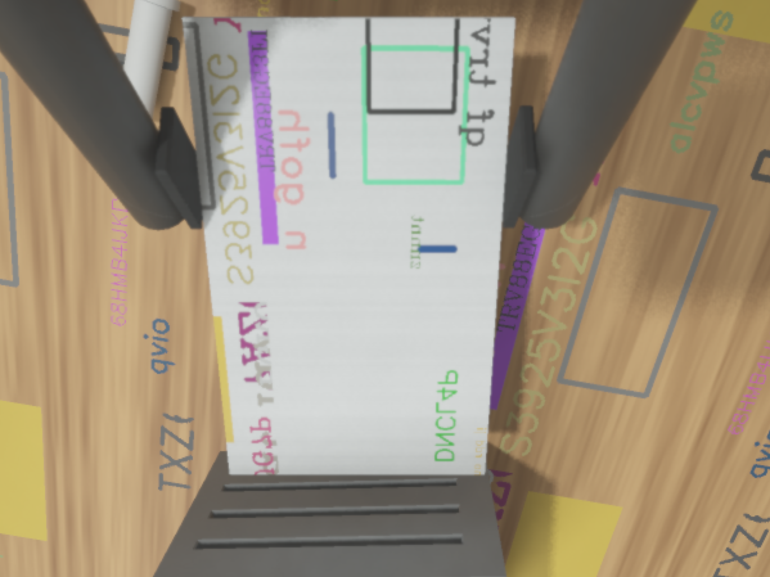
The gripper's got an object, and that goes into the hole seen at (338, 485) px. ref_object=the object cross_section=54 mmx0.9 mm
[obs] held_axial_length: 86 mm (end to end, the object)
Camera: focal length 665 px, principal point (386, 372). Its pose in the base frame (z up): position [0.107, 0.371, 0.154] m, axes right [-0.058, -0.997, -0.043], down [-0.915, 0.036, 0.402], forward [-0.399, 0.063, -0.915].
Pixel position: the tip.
(357, 474)
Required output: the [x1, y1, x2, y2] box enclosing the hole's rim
[222, 479, 456, 490]
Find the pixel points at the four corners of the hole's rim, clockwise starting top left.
(224, 485), (456, 479), (456, 485), (222, 490)
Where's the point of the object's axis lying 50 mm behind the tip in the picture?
(352, 238)
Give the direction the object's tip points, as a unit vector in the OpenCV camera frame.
[0.00, 0.92, 0.38]
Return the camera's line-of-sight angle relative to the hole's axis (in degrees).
57°
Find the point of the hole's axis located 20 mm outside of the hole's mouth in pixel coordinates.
(330, 409)
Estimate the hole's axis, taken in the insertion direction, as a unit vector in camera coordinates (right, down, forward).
[0.06, 0.92, 0.40]
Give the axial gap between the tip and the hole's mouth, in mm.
11.0 mm
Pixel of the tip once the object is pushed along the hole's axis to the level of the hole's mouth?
(361, 516)
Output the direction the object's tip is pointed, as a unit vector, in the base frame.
[-1.00, 0.06, 0.02]
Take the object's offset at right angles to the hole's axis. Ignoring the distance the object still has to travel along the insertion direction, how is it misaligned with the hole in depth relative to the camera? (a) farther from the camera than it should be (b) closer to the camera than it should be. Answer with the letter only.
b
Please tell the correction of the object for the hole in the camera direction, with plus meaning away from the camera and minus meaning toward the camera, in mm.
+13.6 mm
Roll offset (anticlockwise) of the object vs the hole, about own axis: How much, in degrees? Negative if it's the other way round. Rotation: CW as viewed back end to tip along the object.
3
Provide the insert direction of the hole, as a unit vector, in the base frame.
[-1.00, 0.00, 0.00]
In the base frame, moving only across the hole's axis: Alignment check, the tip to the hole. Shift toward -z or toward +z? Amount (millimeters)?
-z, 12.8 mm
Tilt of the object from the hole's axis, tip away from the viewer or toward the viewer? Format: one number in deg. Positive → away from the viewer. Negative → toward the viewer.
-1
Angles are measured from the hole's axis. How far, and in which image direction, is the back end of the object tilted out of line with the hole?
3° to the right
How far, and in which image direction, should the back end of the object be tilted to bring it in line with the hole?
3° to the left
